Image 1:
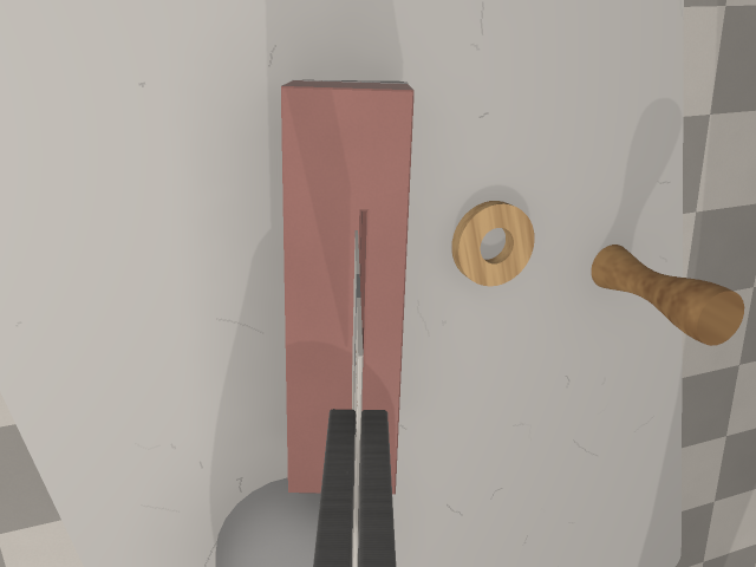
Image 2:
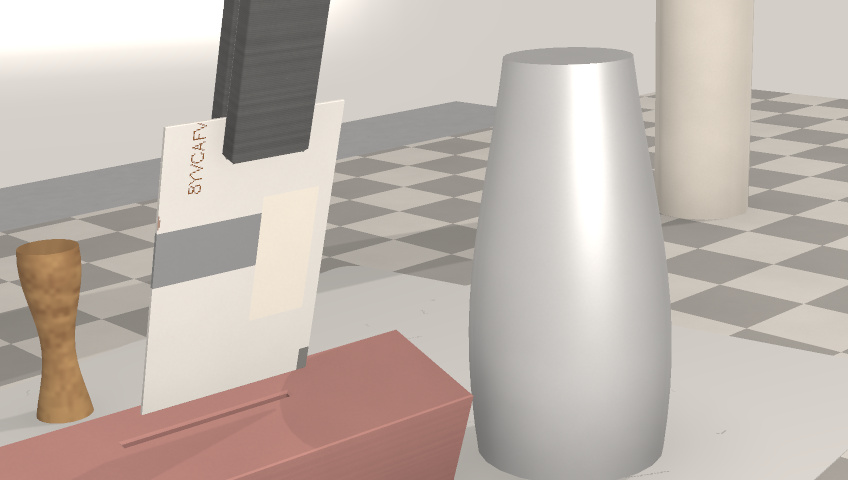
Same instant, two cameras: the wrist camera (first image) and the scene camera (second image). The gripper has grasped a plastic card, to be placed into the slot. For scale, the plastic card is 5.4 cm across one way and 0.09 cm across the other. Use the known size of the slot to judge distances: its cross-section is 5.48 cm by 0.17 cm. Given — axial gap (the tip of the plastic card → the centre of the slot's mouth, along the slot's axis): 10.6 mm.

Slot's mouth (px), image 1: (362, 292)
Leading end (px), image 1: (354, 312)
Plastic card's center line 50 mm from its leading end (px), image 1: (356, 390)
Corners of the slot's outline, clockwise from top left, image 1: (361, 213), (367, 213), (363, 365), (358, 365)
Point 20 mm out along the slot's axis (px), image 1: (362, 315)
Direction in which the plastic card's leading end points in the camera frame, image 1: [-0.04, -0.34, 0.94]
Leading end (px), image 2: (226, 389)
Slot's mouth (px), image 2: (209, 417)
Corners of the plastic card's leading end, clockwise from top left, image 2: (144, 412), (299, 367), (301, 368), (146, 414)
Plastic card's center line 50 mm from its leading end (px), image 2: (244, 235)
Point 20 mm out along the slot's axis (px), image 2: (216, 360)
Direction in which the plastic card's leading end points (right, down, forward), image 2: [-0.16, 0.87, 0.47]
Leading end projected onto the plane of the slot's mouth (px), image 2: (222, 419)
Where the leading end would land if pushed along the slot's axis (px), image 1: (355, 300)

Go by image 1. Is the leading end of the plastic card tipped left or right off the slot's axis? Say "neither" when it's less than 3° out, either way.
neither

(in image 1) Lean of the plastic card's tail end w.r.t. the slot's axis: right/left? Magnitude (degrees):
Right, 1.4°

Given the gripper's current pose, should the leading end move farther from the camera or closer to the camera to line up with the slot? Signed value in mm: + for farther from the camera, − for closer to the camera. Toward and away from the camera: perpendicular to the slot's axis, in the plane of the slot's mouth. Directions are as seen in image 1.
-3.0

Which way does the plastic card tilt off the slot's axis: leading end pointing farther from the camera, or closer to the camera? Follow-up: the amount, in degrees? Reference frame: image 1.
Closer, 0.3°

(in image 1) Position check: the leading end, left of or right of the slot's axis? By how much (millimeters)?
Left, 2.3 mm

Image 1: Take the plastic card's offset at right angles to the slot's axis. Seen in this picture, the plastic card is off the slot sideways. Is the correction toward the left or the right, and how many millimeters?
Toward the right, 2.3 mm
